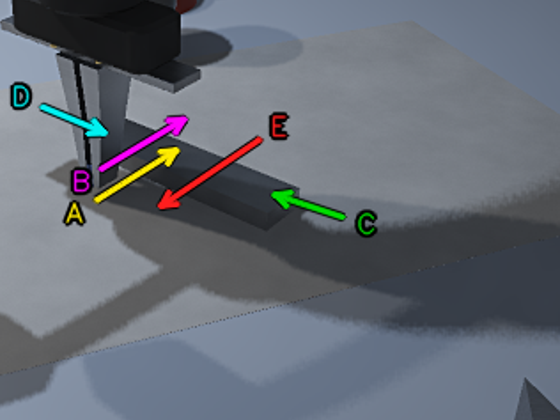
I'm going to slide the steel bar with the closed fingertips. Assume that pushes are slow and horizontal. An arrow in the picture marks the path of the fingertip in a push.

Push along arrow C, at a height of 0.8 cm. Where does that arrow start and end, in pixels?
From [342, 217] to [275, 194]

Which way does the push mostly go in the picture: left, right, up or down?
left

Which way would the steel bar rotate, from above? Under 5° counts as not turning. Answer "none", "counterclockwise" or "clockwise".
none
